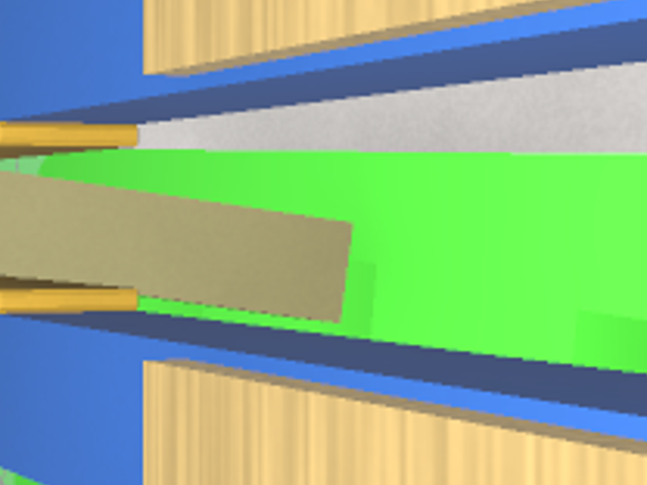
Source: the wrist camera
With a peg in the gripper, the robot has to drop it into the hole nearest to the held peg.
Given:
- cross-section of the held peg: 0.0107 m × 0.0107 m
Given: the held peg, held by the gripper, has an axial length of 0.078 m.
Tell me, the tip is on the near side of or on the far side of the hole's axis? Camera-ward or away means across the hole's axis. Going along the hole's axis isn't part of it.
near side
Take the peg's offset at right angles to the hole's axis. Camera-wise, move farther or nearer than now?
Farther
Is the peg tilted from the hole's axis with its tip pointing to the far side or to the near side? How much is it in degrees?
near side, 7°
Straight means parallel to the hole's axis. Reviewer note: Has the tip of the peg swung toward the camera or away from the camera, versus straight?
The tip has swung 7° toward the camera.
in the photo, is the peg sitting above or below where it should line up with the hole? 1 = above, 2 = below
1
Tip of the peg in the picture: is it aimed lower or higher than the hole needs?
lower
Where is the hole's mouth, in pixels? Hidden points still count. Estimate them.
(334, 309)
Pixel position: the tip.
(316, 271)
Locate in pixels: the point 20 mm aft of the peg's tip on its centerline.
(141, 245)
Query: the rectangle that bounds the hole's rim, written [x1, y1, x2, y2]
[294, 253, 376, 369]
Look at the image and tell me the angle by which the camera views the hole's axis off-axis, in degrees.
50°
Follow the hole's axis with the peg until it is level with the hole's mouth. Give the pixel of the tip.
(344, 272)
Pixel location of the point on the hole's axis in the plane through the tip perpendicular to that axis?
(305, 308)
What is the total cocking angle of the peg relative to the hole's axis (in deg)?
9°
